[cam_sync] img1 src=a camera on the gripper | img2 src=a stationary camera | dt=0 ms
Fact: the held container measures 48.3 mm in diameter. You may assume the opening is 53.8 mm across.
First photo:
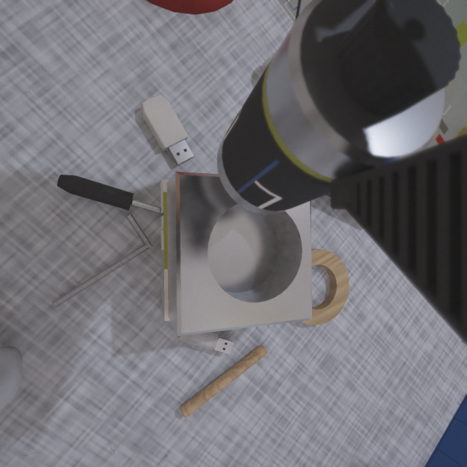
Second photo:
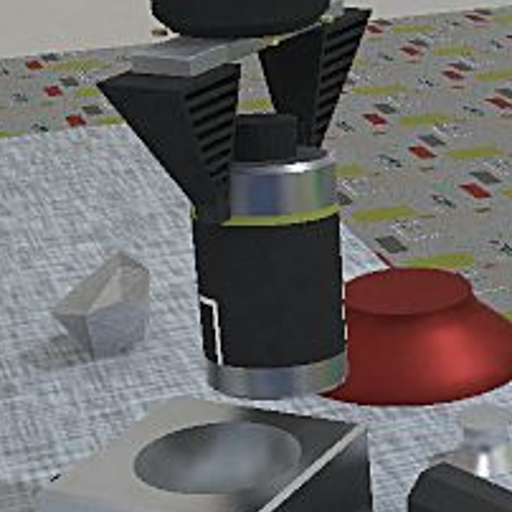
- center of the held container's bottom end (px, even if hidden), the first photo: (263, 166)
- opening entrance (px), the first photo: (257, 251)
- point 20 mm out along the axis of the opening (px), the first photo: (274, 253)
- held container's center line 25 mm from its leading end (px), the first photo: (286, 147)
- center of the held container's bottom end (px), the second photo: (278, 381)
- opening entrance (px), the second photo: (217, 456)
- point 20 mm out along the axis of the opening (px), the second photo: (210, 400)
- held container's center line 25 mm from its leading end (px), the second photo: (272, 310)
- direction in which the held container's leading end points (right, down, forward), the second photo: [0.01, 0.93, 0.37]
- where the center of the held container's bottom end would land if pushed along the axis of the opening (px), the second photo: (280, 405)
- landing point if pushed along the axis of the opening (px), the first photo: (255, 170)
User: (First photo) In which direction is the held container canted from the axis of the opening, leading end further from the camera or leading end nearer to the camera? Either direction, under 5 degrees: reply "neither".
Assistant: neither
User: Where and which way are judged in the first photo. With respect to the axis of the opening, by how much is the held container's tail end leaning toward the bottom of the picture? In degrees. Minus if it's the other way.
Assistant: -6
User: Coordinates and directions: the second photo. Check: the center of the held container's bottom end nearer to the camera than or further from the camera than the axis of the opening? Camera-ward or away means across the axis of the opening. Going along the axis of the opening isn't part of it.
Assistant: further
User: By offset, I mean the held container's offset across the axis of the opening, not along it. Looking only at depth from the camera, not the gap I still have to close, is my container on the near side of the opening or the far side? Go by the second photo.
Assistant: It's on the far side.
